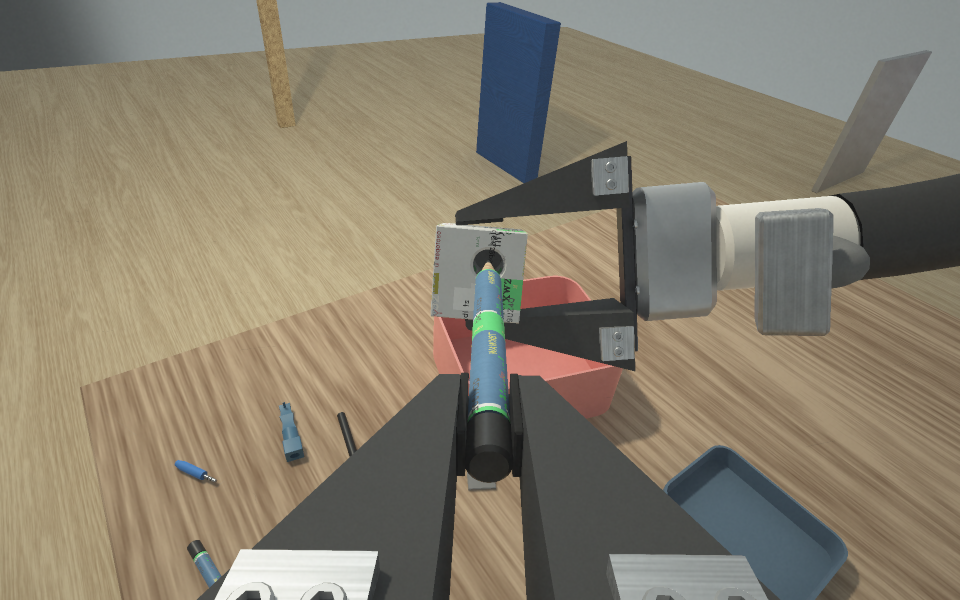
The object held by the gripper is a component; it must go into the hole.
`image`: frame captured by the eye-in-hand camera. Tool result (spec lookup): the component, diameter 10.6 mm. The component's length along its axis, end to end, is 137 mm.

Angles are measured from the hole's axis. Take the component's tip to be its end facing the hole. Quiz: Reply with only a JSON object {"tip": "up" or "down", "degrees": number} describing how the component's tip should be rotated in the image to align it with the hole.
{"tip": "down", "degrees": 13}
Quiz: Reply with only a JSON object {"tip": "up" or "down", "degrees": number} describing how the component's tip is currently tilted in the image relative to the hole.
{"tip": "up", "degrees": 13}
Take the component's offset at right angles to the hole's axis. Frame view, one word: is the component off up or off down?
up
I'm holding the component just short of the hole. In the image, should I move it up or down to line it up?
down
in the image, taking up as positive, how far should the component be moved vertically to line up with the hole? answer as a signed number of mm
-2.7 mm
